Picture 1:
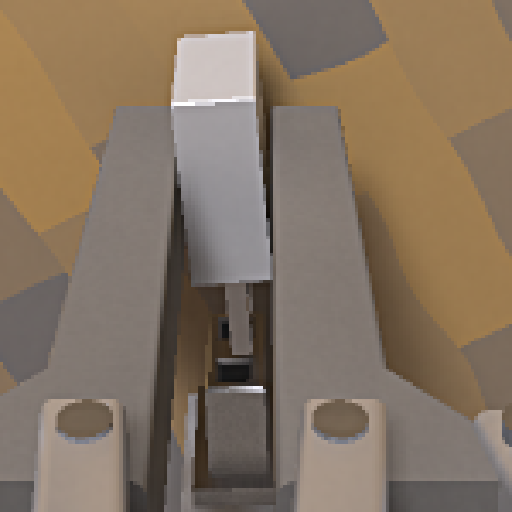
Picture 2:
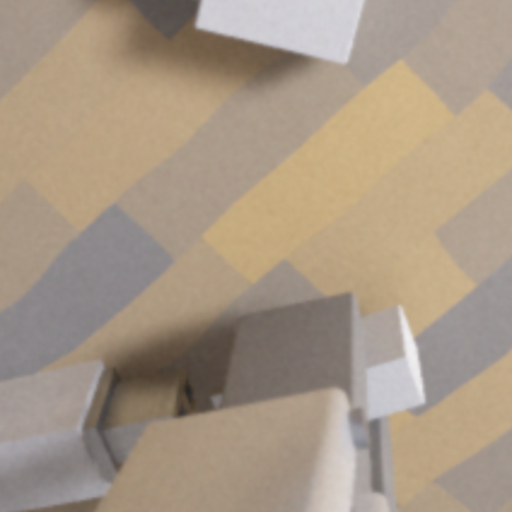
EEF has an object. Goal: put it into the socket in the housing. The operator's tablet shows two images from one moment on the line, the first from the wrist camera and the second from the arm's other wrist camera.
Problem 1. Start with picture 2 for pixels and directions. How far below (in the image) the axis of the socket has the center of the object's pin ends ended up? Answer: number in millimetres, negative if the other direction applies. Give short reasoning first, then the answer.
Tip at (211, 411), socket at (187, 407)
Gap along the axis ≈ 4.1 mm
Pushed straight in, it lands at (188, 417)
Its miss has a component of 10.1 px toward the bottom of the picture
Scale that way ≈ 6.02 px/mm
Offset = 10.1 / 6.02 = 1.7 mm
So: 1.7
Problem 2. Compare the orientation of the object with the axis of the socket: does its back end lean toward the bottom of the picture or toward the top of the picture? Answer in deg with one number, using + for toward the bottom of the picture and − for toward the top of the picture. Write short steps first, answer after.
Tip at (211, 411)
30 mm back along its center line: (386, 360)
If it were straight, that would be at (389, 370)
The difference has a component of 10.0 px toward the top of the picture
At about 6.21 px/mm, that's 10.0 / 6.21 = 1.6 mm
Its back end leans asin(1.6 / 30) = 3° that way, so its tip points toward the bottom of the picture
So: -3
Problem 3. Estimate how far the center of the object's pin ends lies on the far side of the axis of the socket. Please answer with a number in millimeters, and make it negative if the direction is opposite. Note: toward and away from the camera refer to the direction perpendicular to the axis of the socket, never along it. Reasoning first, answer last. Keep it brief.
Picture 2: tip at (211, 411), socket at (187, 407)
Picture 1: tip at (243, 327), socket at (235, 348)
Let g be the gap along the axis, d the offset away from picture 2's camera, and s the offset downward in picture 2
s ≈ 1.7 mm
In picture 2 it looks 3.7 mm out along the axis: 0.96 g + 0.27 d = 3.7
In picture 1 it looks 1.0 mm across the axis (right is positive): 0.54 d + 0.84 s = 1.0
Solving: g = 4.1 mm, d = -0.8 mm
So: -0.8
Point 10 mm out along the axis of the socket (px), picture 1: (232, 277)
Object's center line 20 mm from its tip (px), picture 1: (227, 178)
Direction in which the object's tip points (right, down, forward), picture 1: [0.09, 0.94, 0.32]
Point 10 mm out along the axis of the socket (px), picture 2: (244, 394)
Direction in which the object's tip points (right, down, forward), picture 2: [-0.95, 0.31, 0.09]
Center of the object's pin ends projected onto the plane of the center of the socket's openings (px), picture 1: (244, 356)
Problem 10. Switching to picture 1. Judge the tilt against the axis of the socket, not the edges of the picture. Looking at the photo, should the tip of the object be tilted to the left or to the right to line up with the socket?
To the left.
